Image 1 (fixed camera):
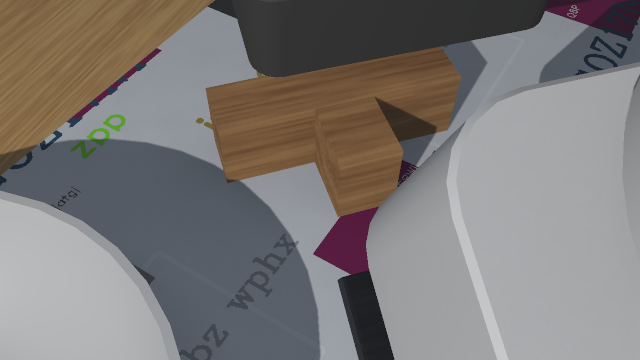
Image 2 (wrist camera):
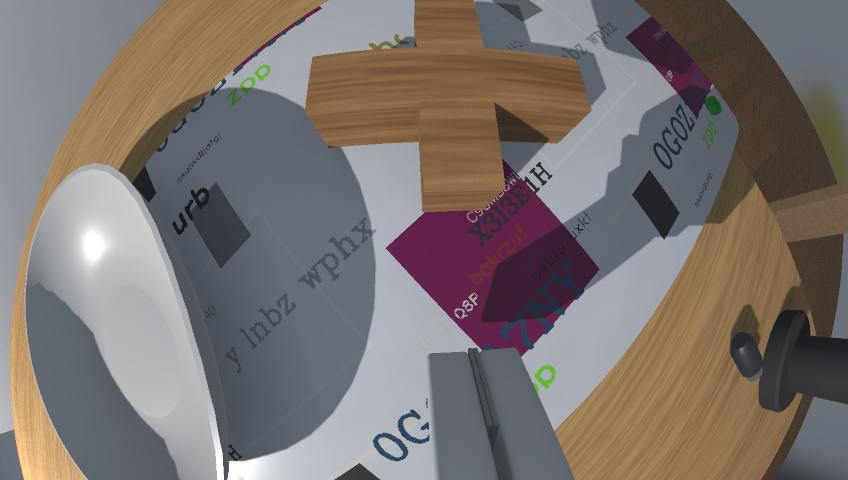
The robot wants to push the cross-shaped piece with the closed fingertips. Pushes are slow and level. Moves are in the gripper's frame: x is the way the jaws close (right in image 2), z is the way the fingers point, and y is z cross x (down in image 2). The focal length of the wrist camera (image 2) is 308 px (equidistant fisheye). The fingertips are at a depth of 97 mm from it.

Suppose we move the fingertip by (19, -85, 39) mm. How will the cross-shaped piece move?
It slides, and turns counterclockwise by about 15° (seen from above).
